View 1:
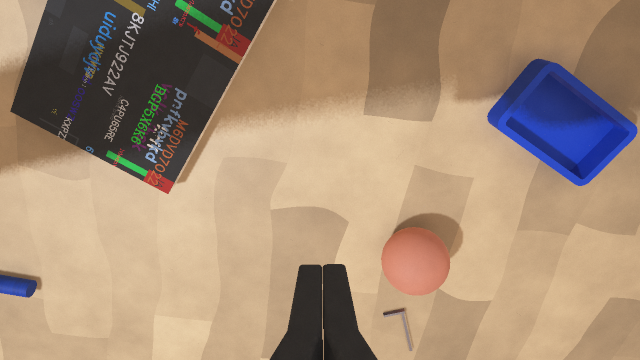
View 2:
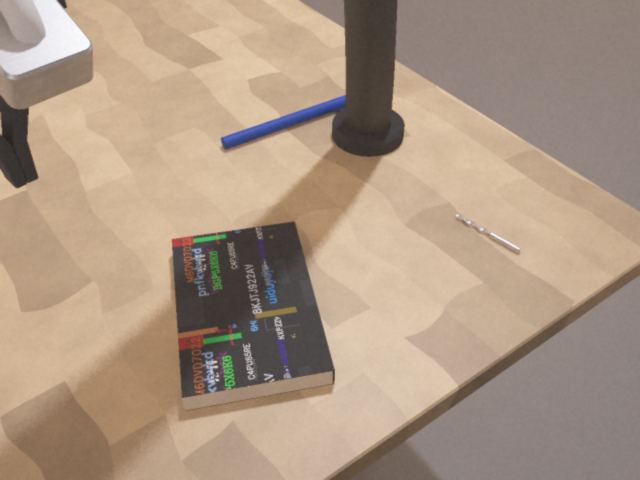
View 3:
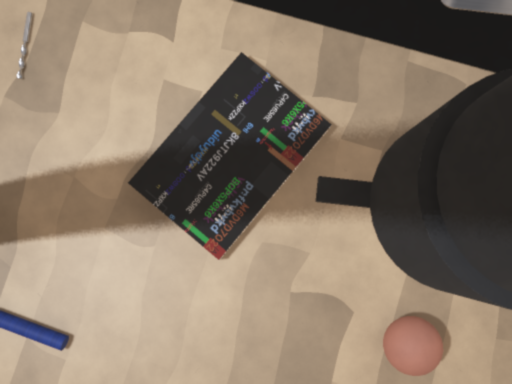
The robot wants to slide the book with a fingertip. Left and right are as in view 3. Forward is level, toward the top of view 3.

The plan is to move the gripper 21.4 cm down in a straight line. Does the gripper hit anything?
Yes
